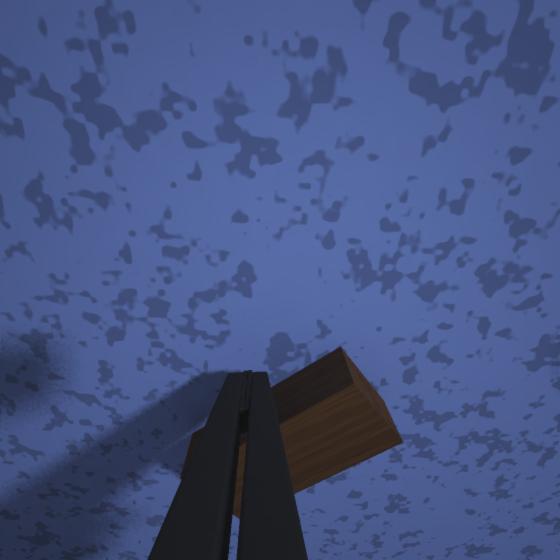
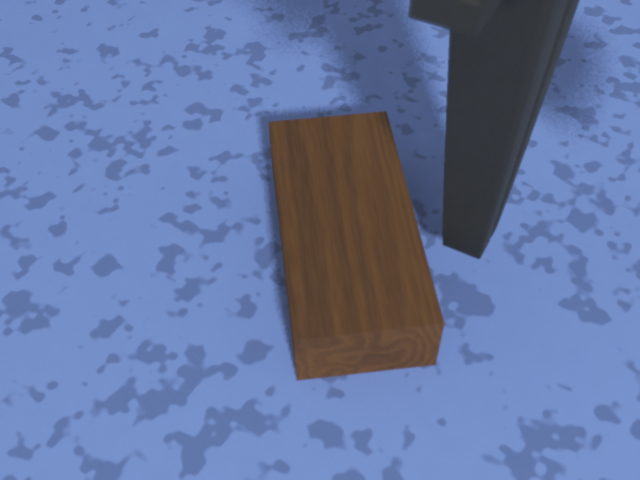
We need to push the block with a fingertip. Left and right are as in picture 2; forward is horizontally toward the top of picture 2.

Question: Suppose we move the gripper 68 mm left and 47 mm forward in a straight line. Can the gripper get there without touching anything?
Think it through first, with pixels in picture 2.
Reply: Path of the gripper's tip: [469, 238] to [251, 133]
Height above the table: 11 mm to 11 mm
After 10 mm, a finger hits the block at [412, 213].
Answer: No.
